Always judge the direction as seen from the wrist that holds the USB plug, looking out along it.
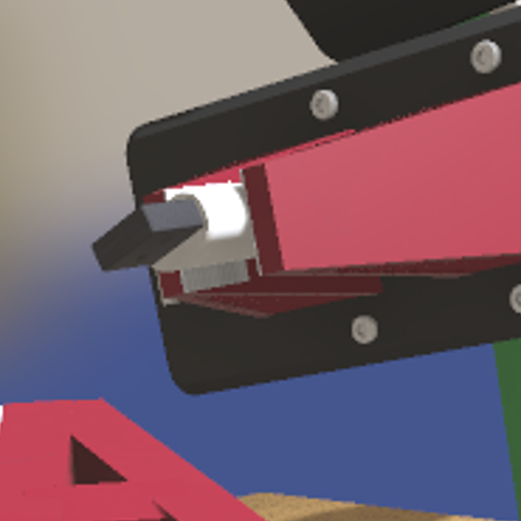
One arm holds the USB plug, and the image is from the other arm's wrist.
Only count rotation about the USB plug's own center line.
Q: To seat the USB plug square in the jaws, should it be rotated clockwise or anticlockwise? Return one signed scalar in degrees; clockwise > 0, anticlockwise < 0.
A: -18
